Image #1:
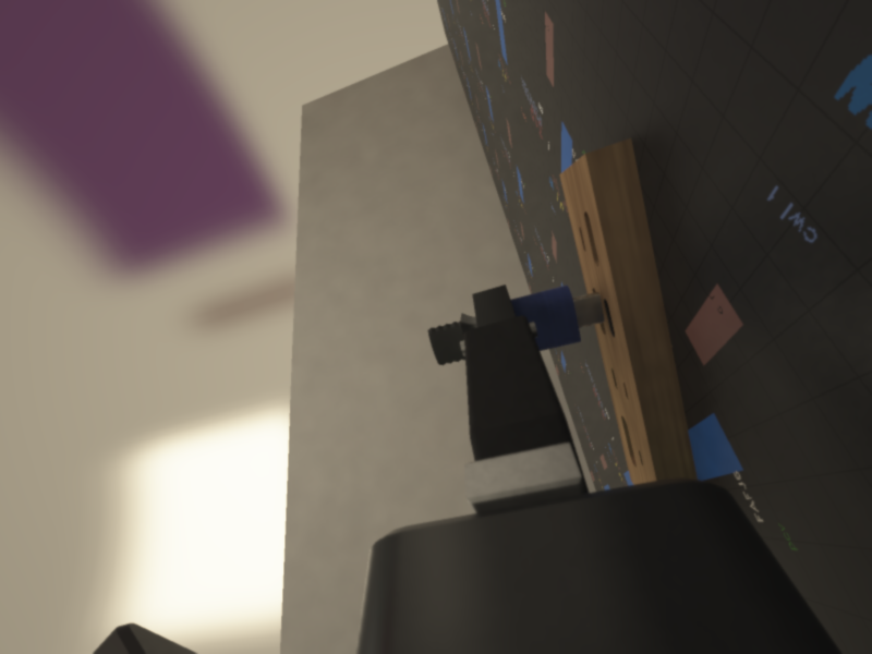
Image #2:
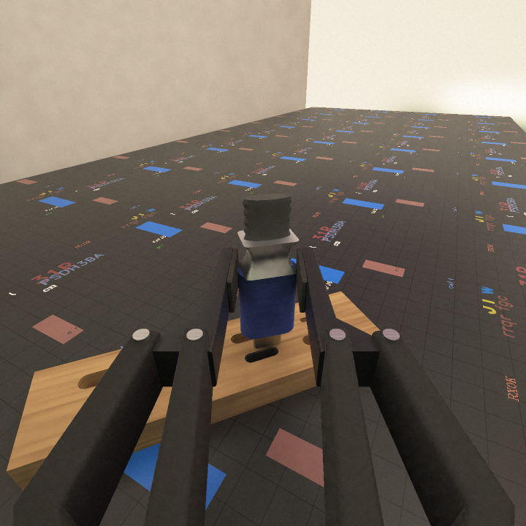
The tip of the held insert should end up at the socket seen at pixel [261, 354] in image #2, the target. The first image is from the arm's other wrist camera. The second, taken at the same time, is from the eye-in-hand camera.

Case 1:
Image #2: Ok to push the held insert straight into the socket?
Not yet. Roll the held insert 6° anticlockwise, as seen from its back end. Shift the held insert 2.8 mm to the left and 5.5 mm nearer to the camera. Then slide it straight in.
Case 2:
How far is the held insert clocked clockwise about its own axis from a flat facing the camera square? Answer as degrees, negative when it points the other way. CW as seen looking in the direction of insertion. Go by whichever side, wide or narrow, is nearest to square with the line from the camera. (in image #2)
-16
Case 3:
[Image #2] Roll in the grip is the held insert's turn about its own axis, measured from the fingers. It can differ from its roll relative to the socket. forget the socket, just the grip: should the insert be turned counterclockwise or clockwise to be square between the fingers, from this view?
clockwise
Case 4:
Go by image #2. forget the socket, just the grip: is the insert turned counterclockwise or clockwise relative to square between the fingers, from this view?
counterclockwise
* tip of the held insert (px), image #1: (601, 306)
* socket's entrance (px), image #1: (609, 318)
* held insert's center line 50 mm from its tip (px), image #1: (488, 334)
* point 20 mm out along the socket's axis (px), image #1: (561, 330)
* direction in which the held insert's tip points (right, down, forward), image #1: [0.95, -0.24, -0.21]
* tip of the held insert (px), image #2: (267, 344)
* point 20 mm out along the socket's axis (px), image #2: (261, 323)
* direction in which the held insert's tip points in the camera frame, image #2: [-0.01, 0.87, 0.49]
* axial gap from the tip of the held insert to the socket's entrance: 1.1 mm
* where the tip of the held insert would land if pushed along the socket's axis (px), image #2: (267, 346)
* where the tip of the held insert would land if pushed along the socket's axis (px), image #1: (604, 306)
